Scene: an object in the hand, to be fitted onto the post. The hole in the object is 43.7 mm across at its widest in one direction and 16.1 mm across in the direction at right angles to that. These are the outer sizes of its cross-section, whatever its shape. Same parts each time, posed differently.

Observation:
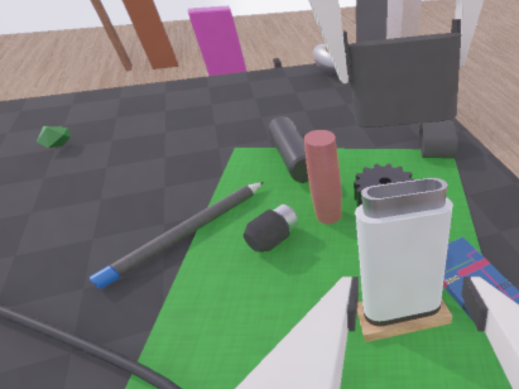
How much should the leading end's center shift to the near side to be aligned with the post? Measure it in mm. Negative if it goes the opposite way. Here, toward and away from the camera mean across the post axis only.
+19.8

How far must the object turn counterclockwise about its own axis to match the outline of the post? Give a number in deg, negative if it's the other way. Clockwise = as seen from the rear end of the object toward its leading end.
+15

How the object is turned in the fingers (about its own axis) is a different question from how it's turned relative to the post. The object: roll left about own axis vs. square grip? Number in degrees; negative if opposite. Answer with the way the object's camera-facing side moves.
+15

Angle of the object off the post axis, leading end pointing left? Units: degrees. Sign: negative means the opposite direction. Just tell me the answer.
-3
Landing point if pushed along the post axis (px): [404, 171]
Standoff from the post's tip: 26.1 mm

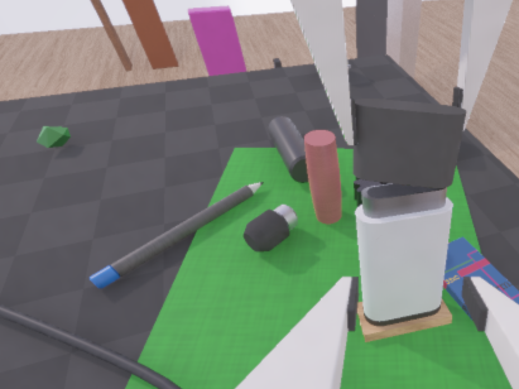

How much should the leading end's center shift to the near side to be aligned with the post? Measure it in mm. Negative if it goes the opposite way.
+3.4

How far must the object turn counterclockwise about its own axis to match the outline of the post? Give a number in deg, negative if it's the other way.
+23

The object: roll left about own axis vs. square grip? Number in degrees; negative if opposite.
+23

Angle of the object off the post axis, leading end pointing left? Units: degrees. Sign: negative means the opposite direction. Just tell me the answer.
+5
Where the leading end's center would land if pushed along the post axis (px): [402, 185]
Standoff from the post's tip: 4.2 mm

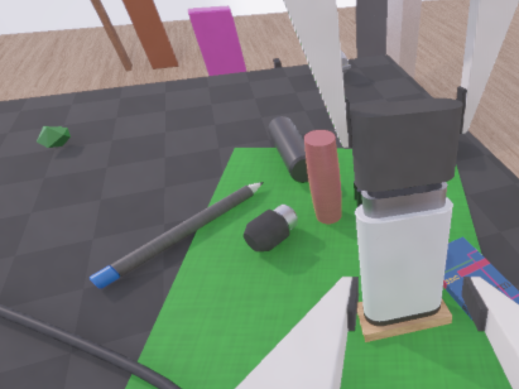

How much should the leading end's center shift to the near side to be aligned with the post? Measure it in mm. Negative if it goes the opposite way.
+0.1

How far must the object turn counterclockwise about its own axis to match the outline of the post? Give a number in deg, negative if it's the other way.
0

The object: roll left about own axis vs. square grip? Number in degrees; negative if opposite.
0

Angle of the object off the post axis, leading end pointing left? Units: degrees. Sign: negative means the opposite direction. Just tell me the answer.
0
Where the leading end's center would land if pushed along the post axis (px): [404, 188]
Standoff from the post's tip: 4.9 mm

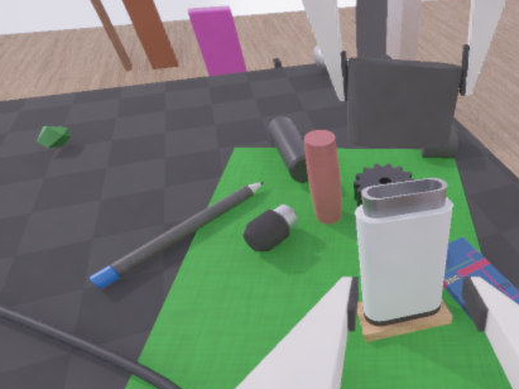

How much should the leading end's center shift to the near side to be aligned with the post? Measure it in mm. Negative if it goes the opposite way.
+10.2

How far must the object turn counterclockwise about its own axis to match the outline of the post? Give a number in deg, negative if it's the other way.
+6

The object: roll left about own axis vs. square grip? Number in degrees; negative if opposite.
-11

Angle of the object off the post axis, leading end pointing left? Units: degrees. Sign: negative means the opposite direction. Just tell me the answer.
+6
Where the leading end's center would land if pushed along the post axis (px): [398, 179]
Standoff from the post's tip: 19.0 mm

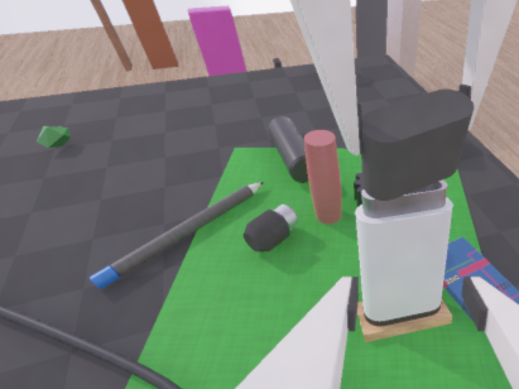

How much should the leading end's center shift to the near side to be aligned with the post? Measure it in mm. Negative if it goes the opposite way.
+0.7

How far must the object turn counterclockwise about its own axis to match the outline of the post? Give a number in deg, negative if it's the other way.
-13

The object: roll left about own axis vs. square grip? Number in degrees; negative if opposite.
-1

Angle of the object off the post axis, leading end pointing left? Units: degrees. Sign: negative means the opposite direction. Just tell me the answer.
+4
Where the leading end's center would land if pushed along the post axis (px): [410, 187]
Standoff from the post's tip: 6.7 mm

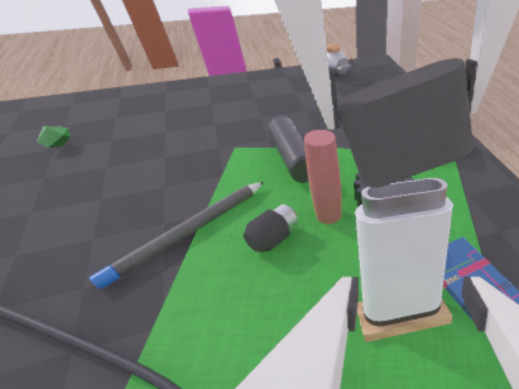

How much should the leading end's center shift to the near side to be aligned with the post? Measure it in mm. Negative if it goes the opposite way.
-12.7

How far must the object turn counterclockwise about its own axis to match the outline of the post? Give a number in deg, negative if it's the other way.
+5

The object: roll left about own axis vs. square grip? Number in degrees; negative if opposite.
+6

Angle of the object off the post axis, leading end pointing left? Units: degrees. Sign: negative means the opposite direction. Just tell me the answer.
-15
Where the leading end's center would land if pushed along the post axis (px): [414, 201]
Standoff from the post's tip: 17.3 mm

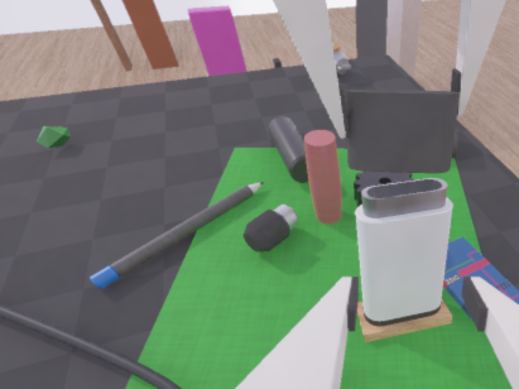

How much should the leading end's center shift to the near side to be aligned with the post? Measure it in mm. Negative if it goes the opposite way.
+2.7

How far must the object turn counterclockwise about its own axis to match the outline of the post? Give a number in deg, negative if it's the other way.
+19

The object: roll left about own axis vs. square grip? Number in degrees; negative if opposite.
+18

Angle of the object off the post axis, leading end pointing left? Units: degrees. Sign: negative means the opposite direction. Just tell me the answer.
+2
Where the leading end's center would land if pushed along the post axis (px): [398, 185]
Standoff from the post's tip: 9.5 mm

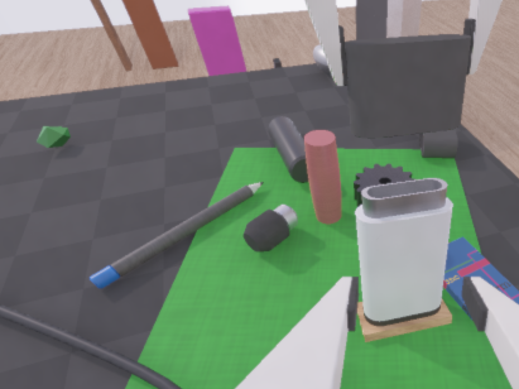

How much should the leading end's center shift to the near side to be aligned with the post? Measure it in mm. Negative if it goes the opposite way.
0.0

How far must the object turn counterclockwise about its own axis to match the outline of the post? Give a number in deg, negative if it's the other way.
0

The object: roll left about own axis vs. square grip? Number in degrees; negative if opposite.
0

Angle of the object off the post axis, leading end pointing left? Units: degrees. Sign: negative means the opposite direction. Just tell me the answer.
0
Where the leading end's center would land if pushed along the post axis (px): [404, 188]
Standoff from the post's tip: 27.9 mm
